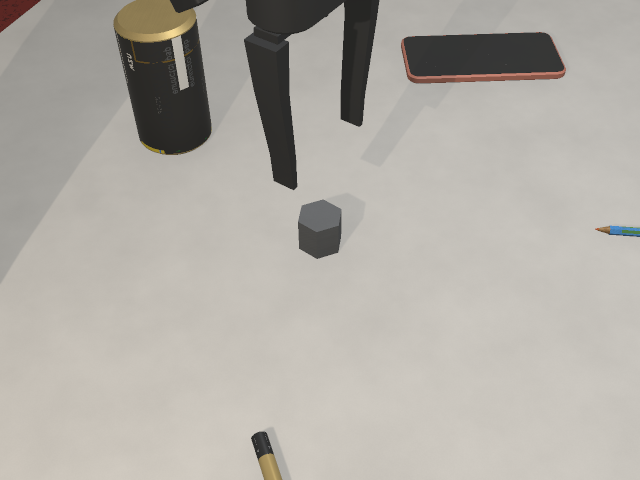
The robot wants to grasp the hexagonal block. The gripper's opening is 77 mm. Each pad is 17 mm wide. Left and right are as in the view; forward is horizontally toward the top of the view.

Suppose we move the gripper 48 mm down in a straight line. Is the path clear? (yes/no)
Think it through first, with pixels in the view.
Path of the gripper's tip: (319, 151) to (320, 201)
Height above the table: 94 mm to 45 mm
Nothing is in the way.
Answer: yes
